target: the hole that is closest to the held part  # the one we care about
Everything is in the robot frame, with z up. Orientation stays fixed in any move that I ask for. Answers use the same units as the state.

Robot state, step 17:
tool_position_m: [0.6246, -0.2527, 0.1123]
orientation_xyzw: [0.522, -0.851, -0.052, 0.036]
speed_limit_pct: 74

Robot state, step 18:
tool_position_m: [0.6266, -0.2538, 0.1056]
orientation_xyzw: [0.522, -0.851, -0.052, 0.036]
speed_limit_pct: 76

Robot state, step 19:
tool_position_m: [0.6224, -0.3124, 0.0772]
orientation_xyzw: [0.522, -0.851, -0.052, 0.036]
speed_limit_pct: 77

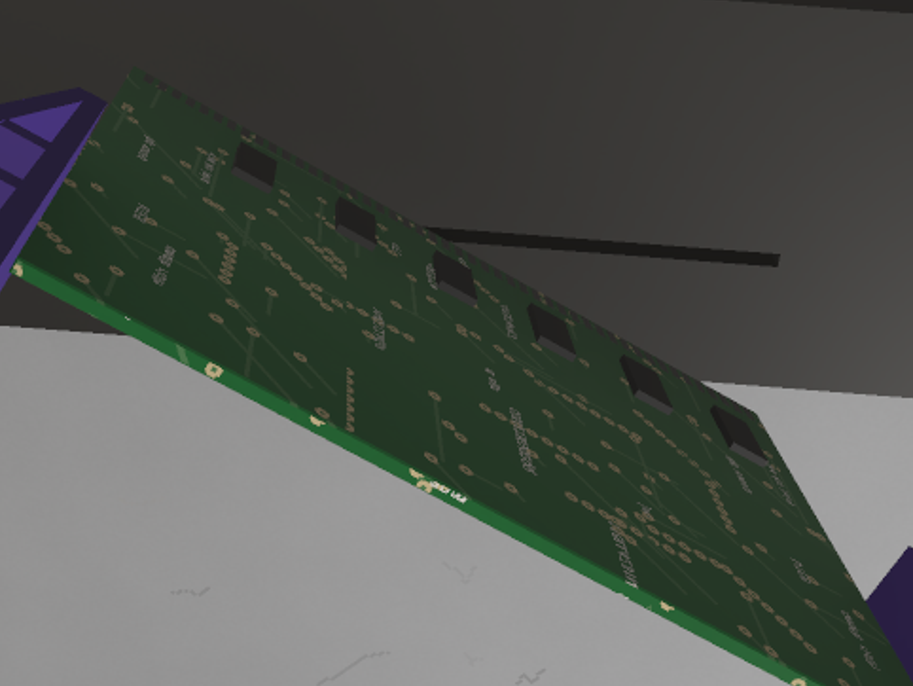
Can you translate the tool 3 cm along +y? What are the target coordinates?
[0.6224, -0.2824, 0.0772]
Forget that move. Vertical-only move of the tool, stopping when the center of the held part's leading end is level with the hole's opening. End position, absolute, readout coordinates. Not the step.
[0.6224, -0.3124, 0.0700]
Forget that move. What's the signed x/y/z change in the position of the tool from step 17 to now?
[-0.0022, -0.0597, -0.0351]
